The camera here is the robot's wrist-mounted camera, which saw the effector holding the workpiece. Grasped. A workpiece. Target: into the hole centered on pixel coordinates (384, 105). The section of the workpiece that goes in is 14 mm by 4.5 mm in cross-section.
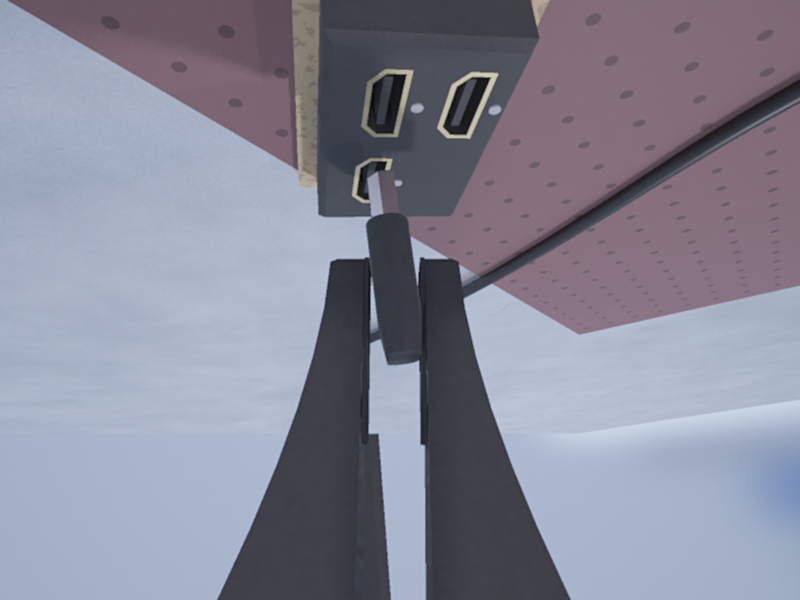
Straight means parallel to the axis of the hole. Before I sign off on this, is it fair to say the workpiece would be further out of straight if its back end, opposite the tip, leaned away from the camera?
Yes

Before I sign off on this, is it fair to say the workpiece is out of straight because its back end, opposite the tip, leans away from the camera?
Yes

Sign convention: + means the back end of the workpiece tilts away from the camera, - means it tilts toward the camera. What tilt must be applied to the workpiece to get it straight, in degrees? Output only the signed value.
-5

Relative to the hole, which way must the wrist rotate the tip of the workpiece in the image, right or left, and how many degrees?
Right, 2 degrees

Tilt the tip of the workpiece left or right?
Right

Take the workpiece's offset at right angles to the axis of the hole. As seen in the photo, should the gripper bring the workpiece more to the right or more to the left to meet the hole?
It should bring it more to the right.

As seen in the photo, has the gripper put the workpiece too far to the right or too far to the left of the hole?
It has put it too far to the left.

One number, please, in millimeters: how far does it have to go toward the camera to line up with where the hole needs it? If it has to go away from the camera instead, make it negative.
+15.4 mm

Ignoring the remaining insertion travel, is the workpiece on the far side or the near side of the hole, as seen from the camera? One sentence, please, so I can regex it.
It is on the far side.

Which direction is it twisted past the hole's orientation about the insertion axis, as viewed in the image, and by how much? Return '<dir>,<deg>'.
counterclockwise,9

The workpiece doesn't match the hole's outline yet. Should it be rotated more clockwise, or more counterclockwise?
It should be rotated more clockwise.
